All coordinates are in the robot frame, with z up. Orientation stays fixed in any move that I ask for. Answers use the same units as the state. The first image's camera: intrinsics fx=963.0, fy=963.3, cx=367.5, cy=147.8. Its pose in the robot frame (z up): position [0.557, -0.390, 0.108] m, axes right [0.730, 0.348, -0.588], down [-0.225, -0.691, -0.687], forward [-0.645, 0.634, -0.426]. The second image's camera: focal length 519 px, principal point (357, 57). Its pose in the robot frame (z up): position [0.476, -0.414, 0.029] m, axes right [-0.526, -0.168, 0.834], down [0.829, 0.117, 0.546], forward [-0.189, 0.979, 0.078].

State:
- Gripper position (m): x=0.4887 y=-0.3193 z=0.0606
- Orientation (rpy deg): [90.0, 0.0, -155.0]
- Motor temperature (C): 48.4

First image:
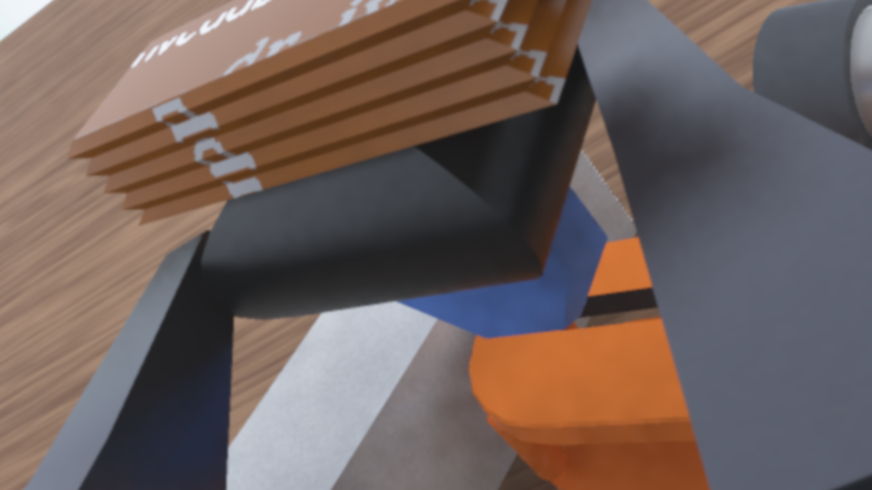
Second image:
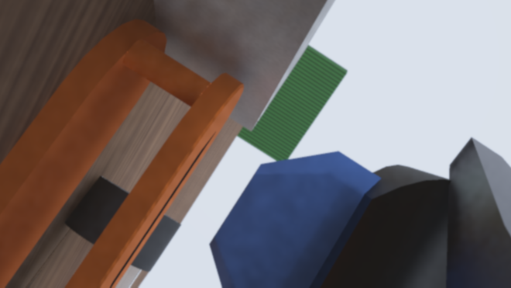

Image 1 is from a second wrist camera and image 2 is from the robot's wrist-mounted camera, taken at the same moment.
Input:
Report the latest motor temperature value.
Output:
48.4 C
